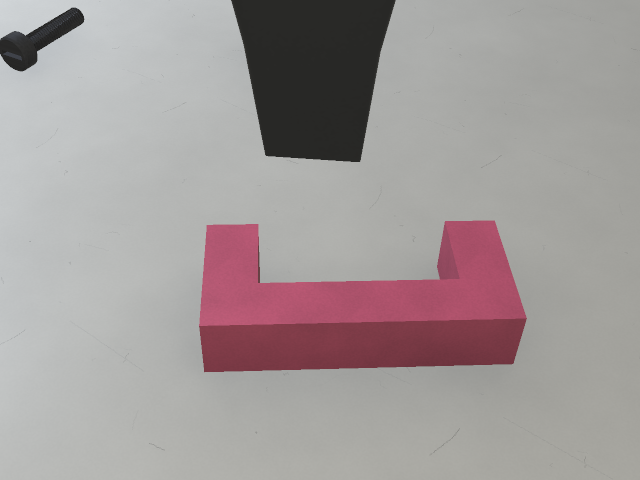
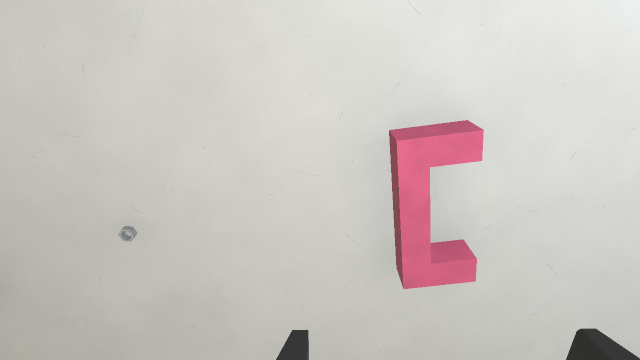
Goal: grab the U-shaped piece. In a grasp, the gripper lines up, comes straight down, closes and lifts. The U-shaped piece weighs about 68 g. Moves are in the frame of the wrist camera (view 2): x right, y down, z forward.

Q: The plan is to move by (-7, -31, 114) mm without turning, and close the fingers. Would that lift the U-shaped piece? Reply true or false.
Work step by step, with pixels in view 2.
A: Open fingertips: (303, 217) and (437, 216)
Their height above the table: 15 mm
Way in: clear.
The fingers overlap it by 9 mm from their tips.
Width at the pads: 19 mm
Once gripped, the pads press on it head-on.
Weight: about 68 g
Center of mass: (424, 209), 9 mm horizontally from the middle of where it's gripped
The pads can hold that.
Answer: true

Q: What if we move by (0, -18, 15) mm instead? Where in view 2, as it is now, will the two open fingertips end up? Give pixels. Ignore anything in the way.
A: (310, 280) and (543, 279)

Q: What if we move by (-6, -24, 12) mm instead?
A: (293, 267) and (530, 266)
